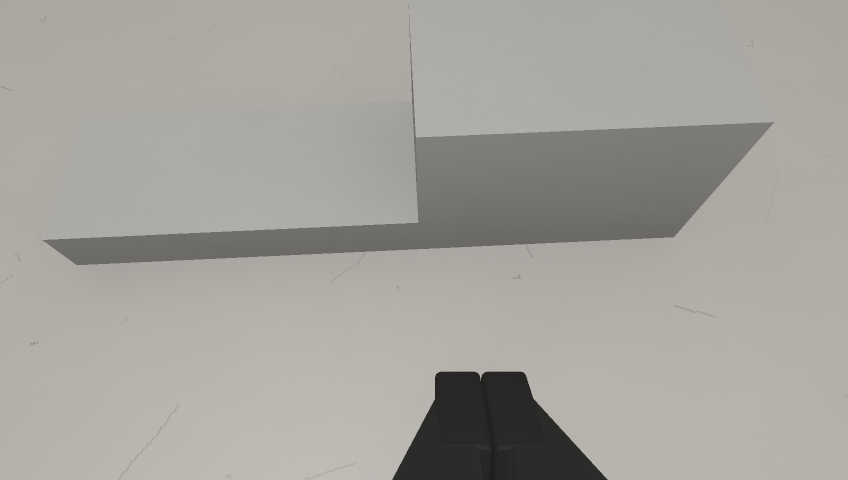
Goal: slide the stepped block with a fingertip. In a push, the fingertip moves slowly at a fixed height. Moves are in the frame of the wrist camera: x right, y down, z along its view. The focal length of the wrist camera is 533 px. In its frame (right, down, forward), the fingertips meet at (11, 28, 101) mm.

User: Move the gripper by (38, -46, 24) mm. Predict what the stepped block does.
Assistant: It slides, and turns counterclockwise by about 15° (seen from above).
